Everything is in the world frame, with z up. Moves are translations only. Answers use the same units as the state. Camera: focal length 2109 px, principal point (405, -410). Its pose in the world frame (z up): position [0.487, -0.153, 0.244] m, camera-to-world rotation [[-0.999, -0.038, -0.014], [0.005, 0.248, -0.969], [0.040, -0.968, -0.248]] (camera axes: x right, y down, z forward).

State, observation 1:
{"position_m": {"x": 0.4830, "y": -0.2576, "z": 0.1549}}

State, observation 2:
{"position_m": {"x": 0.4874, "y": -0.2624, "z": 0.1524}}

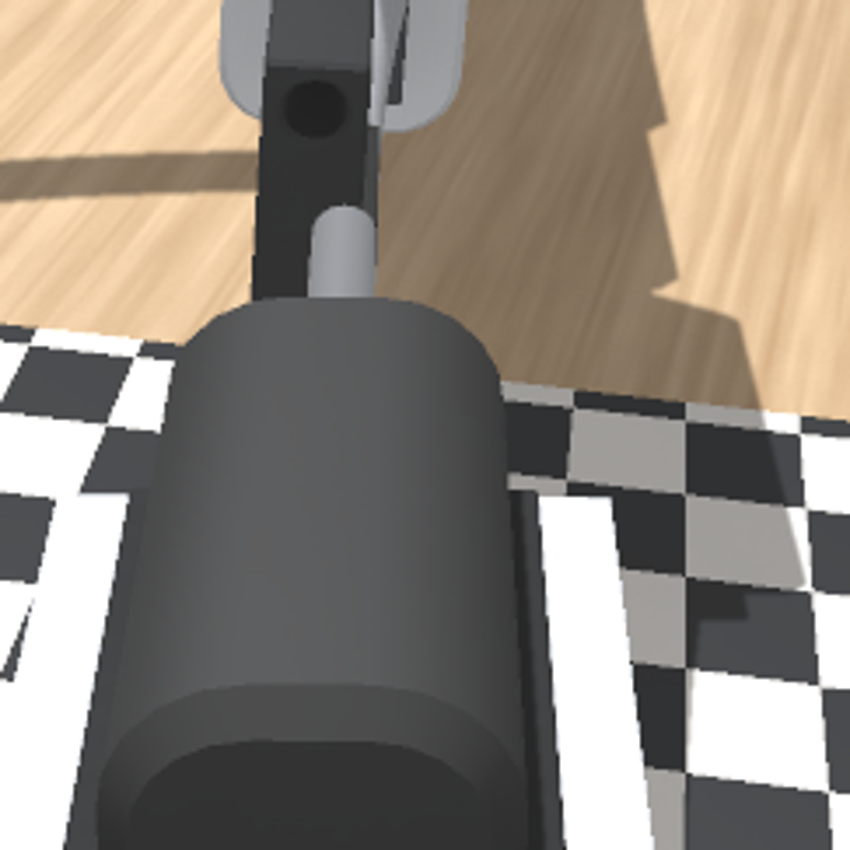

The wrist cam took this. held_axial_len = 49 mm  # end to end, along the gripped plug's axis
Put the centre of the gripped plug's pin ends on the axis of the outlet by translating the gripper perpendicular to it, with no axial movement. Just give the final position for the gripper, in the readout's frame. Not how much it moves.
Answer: {"x": 0.4907, "y": -0.2624, "z": 0.1518}
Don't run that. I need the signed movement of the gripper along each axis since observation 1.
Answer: {"x": 0.0044, "y": -0.0048, "z": -0.0025}
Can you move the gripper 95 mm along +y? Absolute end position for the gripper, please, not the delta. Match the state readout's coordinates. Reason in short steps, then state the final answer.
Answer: Now at {"x": 0.4874, "y": -0.2624, "z": 0.1524}
Move by {"x": 0.0000, "y": 0.0950, "z": 0.0000}
x: 0.4874 + 0.0000 = 0.4874
y: -0.2624 + 0.0950 = -0.1674
z: 0.1524 + 0.0000 = 0.1524
Final answer: {"x": 0.4874, "y": -0.1674, "z": 0.1524}
